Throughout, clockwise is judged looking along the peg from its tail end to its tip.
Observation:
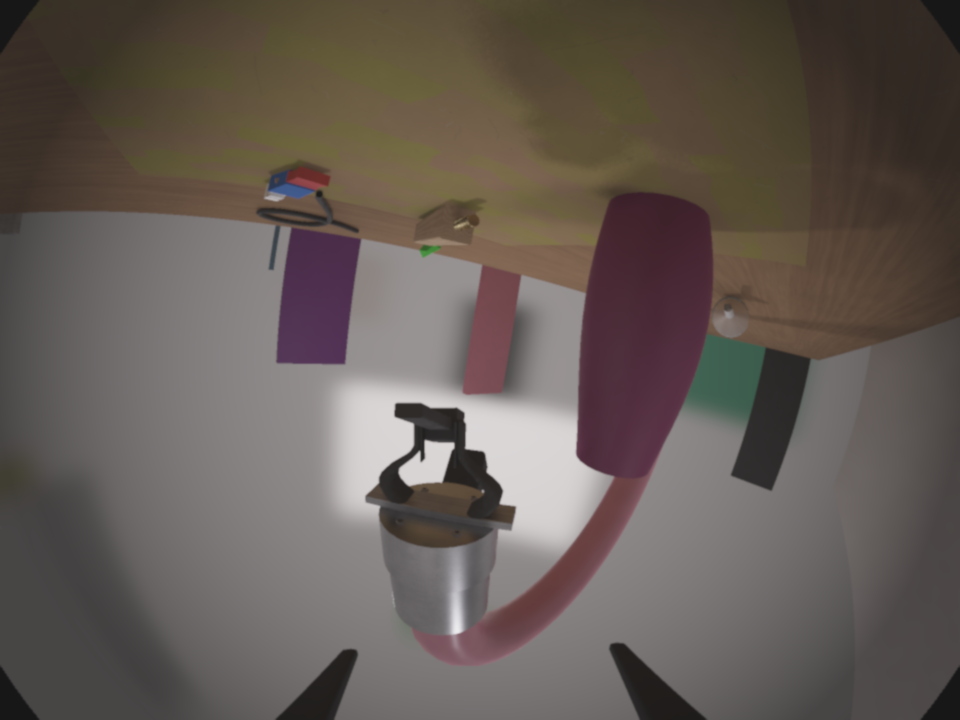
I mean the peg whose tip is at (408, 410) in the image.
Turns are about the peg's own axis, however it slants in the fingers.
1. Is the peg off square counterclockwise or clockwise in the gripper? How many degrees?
7° clockwise
